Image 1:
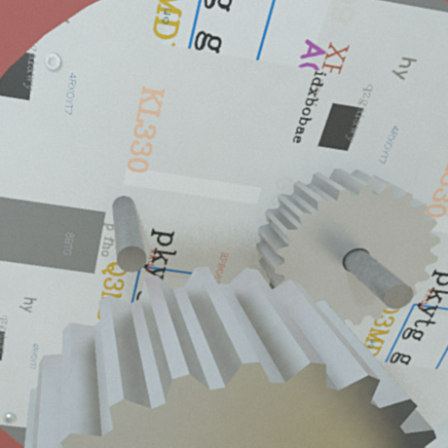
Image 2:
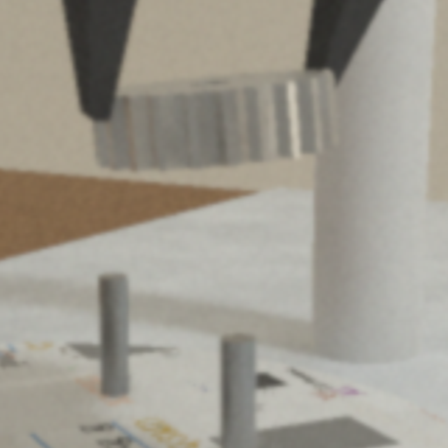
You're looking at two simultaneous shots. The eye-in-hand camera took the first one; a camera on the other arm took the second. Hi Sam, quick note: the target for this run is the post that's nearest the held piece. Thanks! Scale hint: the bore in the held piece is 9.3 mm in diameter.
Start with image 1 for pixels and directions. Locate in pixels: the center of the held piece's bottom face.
(193, 401)

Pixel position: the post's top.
(131, 259)

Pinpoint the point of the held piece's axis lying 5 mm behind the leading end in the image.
(203, 432)

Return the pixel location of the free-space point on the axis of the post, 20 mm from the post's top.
(139, 308)

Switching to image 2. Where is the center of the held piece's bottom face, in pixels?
(217, 153)

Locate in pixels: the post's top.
(238, 338)

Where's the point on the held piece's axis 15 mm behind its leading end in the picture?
(211, 86)

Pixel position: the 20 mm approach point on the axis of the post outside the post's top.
(238, 254)

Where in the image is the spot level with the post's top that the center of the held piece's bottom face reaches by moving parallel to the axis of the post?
(218, 343)

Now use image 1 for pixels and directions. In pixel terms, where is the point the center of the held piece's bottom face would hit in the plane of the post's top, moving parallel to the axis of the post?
(155, 255)

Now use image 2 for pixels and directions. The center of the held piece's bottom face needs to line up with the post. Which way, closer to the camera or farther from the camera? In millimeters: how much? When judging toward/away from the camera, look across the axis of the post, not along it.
farther, 4.7 mm

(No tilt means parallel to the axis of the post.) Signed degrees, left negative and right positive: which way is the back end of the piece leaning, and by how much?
-5.1°

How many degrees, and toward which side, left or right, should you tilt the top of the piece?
5.1 degrees, right

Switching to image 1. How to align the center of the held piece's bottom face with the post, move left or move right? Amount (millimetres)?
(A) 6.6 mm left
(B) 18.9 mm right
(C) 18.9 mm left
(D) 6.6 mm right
A
